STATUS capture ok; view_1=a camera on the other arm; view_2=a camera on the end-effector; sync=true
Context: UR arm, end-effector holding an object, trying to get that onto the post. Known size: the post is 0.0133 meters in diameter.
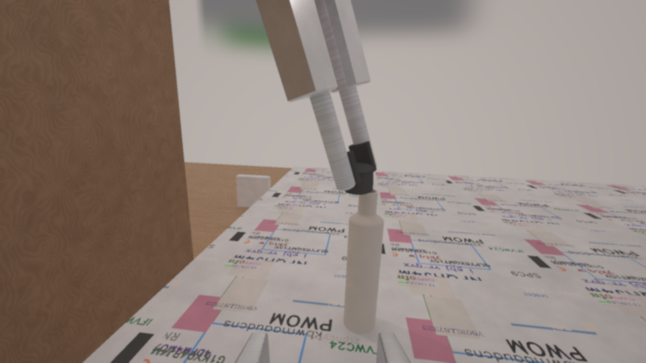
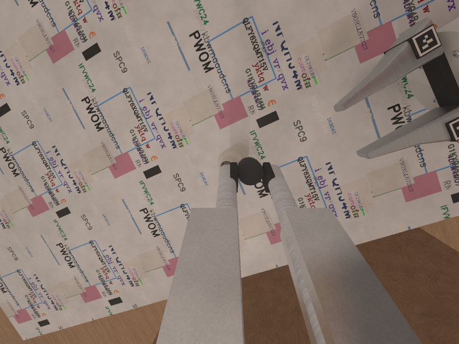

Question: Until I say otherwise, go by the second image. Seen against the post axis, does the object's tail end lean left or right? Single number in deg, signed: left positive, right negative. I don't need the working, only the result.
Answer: -8
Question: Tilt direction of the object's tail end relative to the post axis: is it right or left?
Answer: right
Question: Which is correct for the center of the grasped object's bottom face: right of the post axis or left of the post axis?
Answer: right
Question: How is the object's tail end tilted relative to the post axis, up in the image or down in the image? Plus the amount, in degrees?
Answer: 0 deg
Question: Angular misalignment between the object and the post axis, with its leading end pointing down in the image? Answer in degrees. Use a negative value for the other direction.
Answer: 0
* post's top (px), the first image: (368, 190)
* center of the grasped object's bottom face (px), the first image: (358, 188)
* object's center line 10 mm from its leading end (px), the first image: (358, 174)
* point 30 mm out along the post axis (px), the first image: (371, 148)
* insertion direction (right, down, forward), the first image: [-0.03, 0.97, 0.26]
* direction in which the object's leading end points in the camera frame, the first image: [0.04, 0.93, 0.38]
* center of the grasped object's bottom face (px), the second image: (248, 168)
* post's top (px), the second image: (226, 167)
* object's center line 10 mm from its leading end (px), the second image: (249, 171)
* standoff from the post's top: 0.60 cm
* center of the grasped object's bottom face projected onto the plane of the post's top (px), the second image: (249, 167)
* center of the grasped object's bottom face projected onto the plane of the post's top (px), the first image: (357, 197)
